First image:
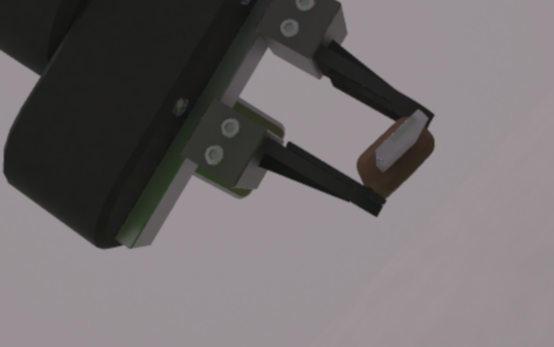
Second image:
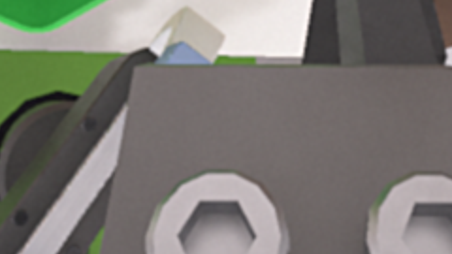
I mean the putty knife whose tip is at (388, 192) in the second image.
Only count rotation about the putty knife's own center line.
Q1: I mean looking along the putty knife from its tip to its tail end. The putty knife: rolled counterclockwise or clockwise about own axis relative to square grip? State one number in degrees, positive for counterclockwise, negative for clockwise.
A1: -16
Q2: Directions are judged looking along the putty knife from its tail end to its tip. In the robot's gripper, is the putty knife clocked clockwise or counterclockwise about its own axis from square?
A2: Counterclockwise
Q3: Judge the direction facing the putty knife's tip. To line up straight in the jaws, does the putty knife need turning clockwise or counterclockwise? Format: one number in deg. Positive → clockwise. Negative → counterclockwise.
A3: -16
